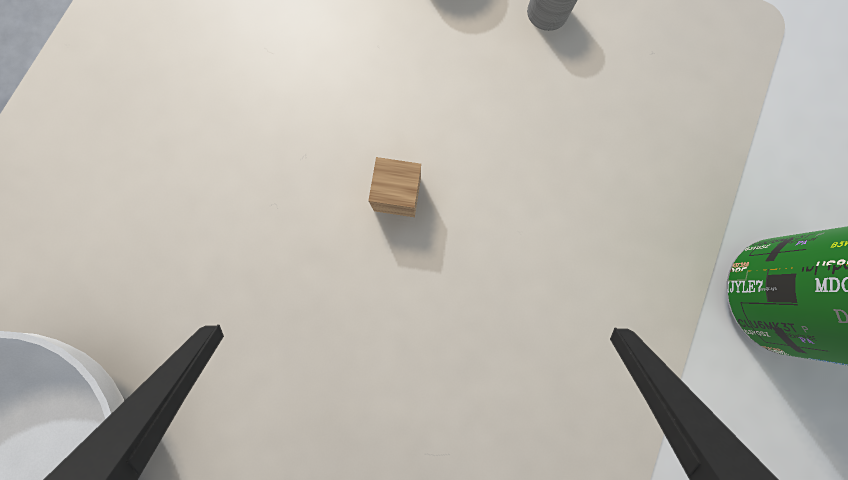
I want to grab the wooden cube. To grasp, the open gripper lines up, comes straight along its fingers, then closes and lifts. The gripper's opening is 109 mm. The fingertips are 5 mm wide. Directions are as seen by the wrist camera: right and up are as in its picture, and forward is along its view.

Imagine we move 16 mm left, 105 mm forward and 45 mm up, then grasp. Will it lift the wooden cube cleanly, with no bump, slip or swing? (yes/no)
yes

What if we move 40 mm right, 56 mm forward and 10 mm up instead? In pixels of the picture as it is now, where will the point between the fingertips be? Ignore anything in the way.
[512, 276]

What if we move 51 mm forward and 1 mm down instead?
[420, 302]

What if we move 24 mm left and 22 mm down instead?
[333, 410]

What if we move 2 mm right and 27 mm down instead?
[426, 427]

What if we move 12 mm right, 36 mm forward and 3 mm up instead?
[450, 298]

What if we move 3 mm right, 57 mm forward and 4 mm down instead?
[426, 306]

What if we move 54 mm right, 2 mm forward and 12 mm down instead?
[606, 371]
